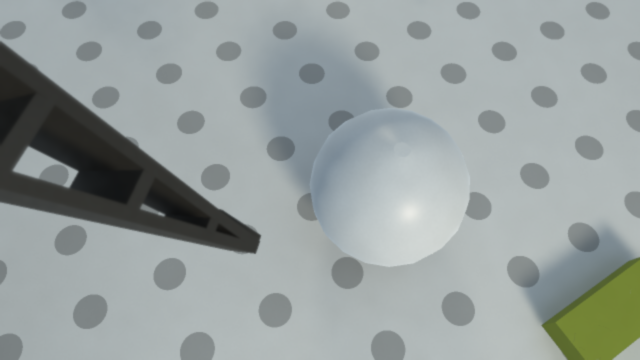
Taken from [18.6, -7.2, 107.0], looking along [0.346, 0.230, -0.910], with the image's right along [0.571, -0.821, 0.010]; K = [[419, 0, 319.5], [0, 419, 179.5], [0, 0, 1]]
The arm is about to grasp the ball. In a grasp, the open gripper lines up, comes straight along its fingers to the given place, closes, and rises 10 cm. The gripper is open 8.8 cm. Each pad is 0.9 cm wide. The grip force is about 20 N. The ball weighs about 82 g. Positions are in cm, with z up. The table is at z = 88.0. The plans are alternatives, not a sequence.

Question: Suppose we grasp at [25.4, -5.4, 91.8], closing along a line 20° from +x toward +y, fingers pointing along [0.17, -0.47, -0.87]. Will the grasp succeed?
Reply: Yes.

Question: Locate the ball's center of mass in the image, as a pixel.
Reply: [387, 187]

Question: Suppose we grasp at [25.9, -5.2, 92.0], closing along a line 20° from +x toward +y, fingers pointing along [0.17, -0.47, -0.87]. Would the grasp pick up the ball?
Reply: Yes
